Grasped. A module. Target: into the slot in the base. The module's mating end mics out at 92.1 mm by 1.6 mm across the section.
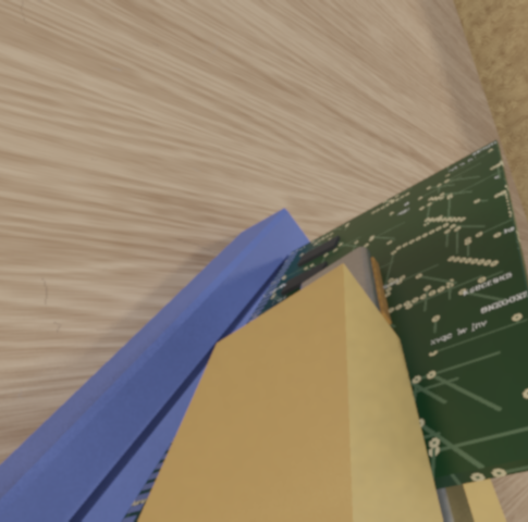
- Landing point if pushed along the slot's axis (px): (209, 358)
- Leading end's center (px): (232, 350)
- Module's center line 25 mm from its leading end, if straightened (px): (308, 324)
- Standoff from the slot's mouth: 9.2 mm
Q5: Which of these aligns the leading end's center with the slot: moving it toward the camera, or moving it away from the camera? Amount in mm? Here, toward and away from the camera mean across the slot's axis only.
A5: Toward, 0.2 mm
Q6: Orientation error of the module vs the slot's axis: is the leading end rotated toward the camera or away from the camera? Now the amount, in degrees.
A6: Toward, 7°
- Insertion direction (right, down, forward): [-0.75, 0.32, 0.57]
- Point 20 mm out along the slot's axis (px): (261, 338)
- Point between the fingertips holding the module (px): (347, 288)
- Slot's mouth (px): (208, 356)
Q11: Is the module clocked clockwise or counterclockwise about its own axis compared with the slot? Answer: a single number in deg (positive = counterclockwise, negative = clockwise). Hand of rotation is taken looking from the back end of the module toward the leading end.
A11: 1
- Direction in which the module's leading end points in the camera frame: [-0.79, 0.40, 0.46]
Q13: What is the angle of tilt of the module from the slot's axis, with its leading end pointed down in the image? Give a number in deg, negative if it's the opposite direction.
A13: 4
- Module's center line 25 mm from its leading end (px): (314, 313)
